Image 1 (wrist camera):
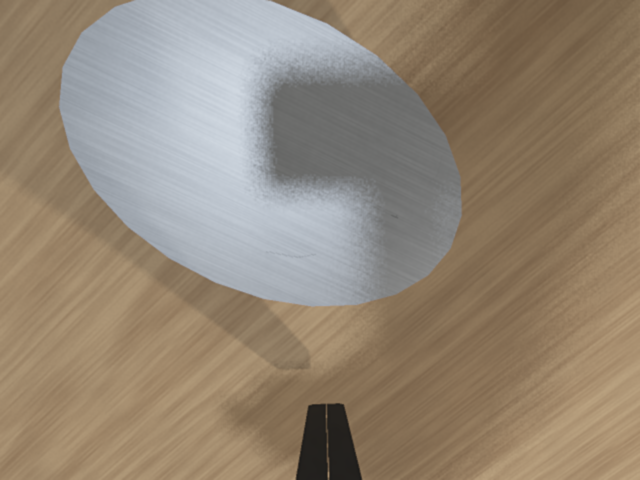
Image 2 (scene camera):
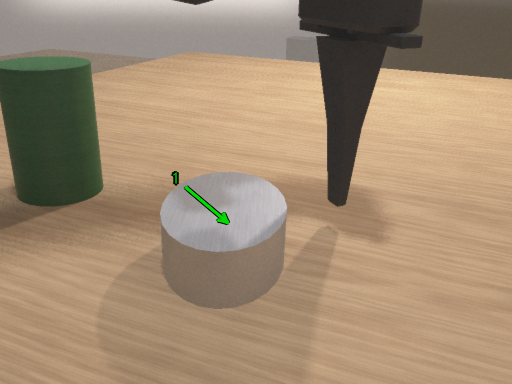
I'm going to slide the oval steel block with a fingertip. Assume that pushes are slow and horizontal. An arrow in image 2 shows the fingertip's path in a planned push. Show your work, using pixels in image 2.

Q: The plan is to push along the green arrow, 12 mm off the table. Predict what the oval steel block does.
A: Center of mass: (224, 230)
Path: (186, 187) to (227, 222)
Looking along the push, its line passes 10 mm left of the center of mass.
Pushing on the left turns it clockwise.
Answer: It slides, and turns clockwise by about 10° (seen from above).
